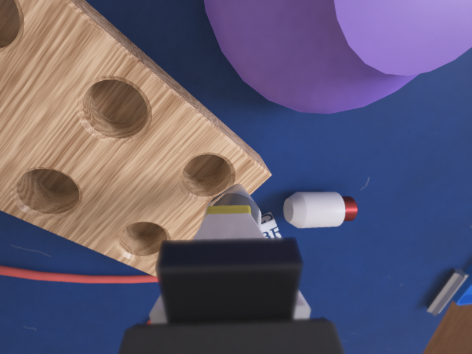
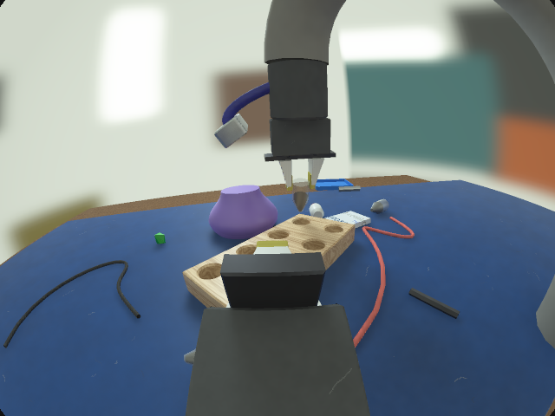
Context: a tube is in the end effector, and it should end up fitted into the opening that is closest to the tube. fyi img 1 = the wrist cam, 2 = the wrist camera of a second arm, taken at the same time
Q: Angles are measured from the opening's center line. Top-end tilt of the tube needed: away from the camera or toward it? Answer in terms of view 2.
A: The top end needs tilting 18° away from the camera.

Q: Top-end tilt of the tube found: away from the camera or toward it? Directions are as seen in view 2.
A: The top end is tilted 18° toward the camera.

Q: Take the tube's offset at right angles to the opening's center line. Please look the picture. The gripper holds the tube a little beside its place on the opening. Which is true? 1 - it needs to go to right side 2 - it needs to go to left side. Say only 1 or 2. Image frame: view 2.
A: 1

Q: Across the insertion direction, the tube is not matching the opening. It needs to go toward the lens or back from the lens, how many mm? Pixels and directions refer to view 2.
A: Toward the lens, 13.5 mm.

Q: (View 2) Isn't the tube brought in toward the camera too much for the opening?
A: No

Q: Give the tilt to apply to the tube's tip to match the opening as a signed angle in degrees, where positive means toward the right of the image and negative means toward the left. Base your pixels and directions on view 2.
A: +3°
